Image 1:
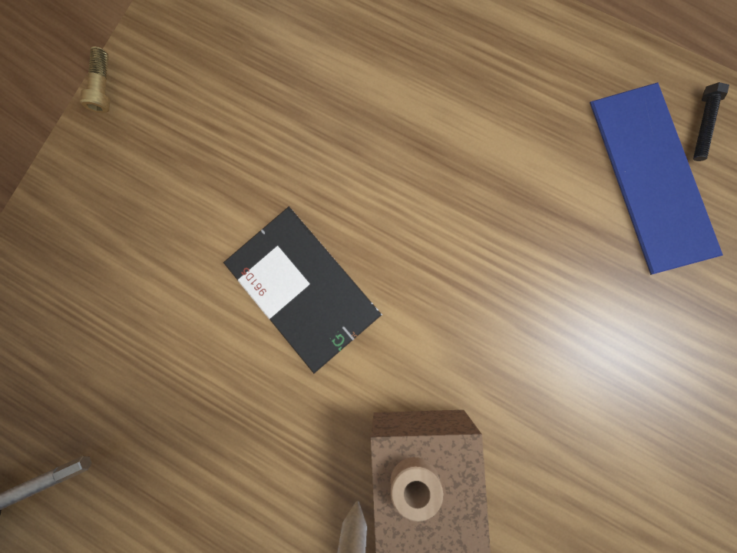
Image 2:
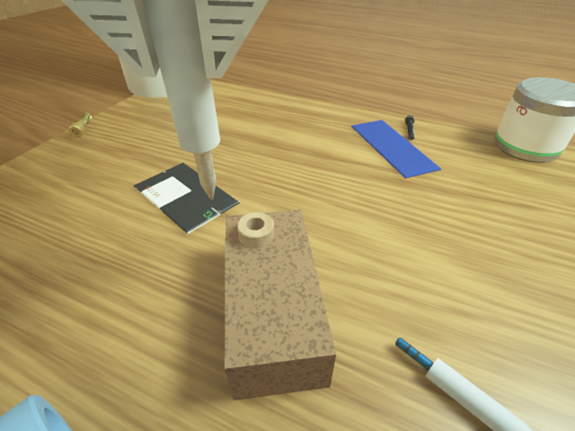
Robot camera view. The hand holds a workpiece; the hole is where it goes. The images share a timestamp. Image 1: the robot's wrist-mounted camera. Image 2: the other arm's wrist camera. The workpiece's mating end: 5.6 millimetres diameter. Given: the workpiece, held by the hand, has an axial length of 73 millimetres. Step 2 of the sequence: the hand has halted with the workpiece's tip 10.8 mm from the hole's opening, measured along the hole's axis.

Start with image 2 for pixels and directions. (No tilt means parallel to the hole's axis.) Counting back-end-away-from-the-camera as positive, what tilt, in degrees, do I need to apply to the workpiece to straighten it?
5 degrees
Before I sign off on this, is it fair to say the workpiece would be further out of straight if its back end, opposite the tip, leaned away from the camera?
No
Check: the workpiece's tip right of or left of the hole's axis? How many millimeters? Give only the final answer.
Left, 15.2 mm
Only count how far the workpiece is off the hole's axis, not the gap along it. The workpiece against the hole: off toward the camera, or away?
away
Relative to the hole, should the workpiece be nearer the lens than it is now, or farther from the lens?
Nearer
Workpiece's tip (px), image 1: (357, 502)
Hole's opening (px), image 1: (417, 494)
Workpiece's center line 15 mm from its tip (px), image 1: (351, 551)
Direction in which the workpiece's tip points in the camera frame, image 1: [0.05, 0.00, 1.00]
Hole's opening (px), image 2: (255, 223)
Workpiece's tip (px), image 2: (211, 199)
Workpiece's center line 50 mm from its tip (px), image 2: (184, 68)
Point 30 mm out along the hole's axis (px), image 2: (249, 159)
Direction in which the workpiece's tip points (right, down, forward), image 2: [-0.01, 0.69, 0.73]
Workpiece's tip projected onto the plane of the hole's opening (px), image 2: (215, 220)
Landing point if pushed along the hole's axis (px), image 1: (360, 480)
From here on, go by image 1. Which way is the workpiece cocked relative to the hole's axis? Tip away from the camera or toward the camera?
Toward
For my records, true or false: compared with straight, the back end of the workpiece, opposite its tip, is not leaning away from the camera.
False
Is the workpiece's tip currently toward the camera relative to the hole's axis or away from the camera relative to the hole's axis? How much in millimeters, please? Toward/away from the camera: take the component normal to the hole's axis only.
Toward, 3.6 mm
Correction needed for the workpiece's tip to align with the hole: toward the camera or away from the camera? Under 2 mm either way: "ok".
Away
